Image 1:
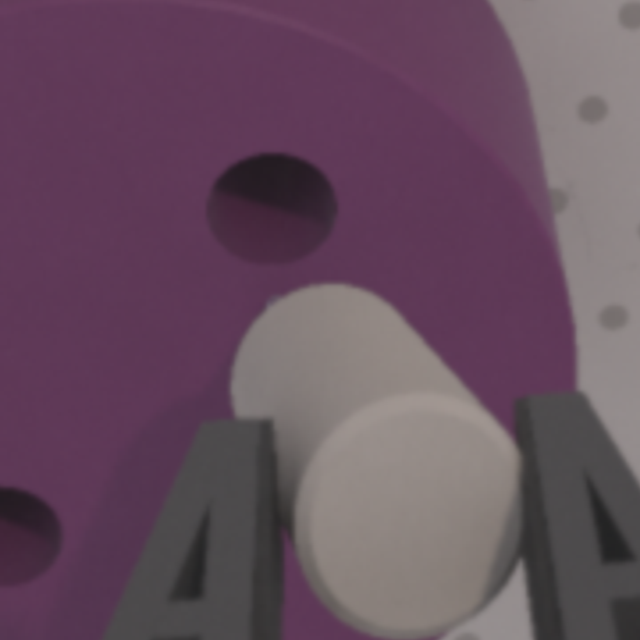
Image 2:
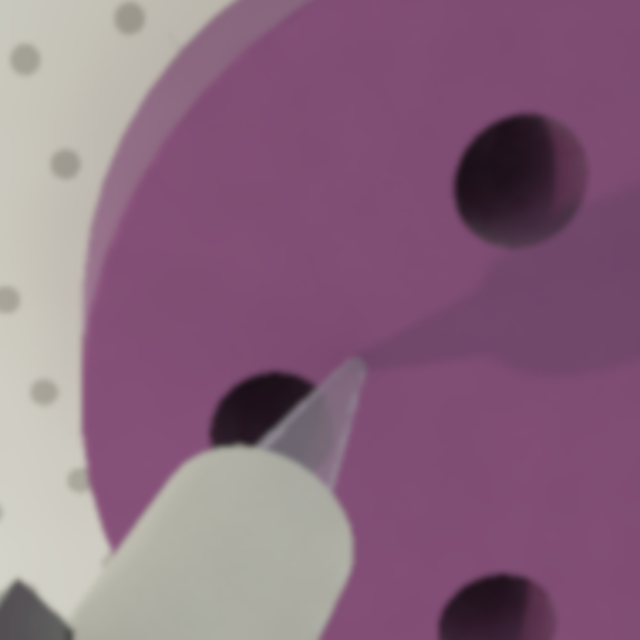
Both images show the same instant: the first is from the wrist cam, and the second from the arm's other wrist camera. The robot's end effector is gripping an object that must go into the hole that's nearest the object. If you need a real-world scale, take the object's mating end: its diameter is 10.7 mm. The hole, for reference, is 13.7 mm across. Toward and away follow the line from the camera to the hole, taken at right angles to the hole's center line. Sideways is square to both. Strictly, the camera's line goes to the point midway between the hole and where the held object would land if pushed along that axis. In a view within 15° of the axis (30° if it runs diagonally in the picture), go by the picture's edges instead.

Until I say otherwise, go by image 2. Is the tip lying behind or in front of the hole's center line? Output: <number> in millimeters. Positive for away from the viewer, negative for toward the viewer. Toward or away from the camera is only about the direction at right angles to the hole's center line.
-3
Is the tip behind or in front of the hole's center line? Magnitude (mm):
In front, 3 mm
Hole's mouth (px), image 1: (272, 209)
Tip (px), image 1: (277, 304)
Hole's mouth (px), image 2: (272, 431)
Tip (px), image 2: (356, 366)
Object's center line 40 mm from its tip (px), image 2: (238, 562)
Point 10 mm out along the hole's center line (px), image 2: (284, 465)
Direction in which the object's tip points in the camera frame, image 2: [0.39, -0.47, 0.79]
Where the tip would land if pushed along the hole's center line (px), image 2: (355, 364)
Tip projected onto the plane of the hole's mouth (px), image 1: (277, 301)
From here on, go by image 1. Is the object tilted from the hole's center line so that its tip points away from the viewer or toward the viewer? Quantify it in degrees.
Away, 24°
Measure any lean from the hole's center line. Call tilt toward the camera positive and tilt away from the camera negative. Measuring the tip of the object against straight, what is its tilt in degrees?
-24°
